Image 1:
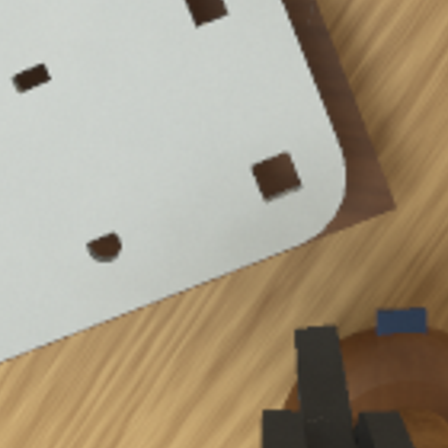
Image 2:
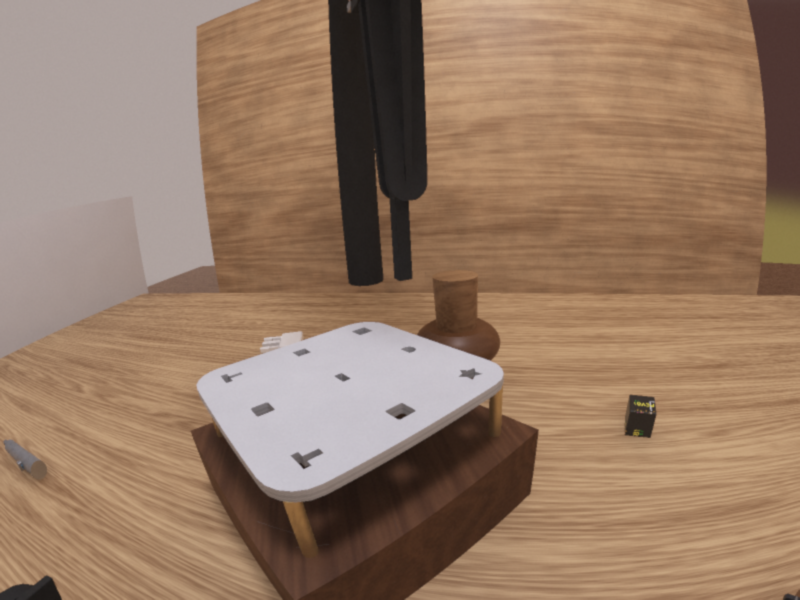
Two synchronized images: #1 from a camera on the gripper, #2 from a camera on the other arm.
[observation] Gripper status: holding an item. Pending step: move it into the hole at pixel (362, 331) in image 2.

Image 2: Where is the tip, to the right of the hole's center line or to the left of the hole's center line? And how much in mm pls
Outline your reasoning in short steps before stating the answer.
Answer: Tip at x=403, y=278, hole at x=362, y=331
Gap along the axis ≈ 20.9 mm
Pushed straight in, it lands at x=406, y=318
Its miss has a component of 45.3 px to the right
Scale that way ≈ 2.04 px/mm
Offset = 45.3 / 2.04 = 22.2 mm
Answer: Right, 22.2 mm
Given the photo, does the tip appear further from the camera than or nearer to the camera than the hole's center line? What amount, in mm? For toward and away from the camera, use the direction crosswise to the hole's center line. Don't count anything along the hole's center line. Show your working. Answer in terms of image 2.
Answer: Tip at x=403, y=278, hole at x=362, y=331
Gap along the axis ≈ 20.9 mm
Pushed straight in, it lands at x=406, y=318
Its miss has a component of 8.5 px further from the camera
Scale that way ≈ 0.7 px/mm
Offset = 8.5 / 0.7 = 12.1 mm
Answer: Further, 12.1 mm
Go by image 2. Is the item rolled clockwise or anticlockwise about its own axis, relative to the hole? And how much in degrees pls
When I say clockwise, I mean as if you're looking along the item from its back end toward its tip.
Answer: Clockwise, 16 degrees
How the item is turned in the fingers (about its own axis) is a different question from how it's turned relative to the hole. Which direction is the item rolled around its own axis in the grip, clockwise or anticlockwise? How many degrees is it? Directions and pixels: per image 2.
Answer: Anticlockwise, 7 degrees
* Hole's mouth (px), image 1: x=276, y=177
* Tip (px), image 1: x=317, y=346
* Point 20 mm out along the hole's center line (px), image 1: x=281, y=199
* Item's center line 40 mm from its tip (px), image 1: x=328, y=444
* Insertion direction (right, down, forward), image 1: [0.03, -0.25, 0.97]
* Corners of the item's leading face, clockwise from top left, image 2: x=393, y=278, x=406, y=275, x=413, y=279, x=399, y=281
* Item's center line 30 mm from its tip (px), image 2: x=400, y=217
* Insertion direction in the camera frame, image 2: [0.07, 0.95, 0.29]
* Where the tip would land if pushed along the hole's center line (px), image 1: x=308, y=310
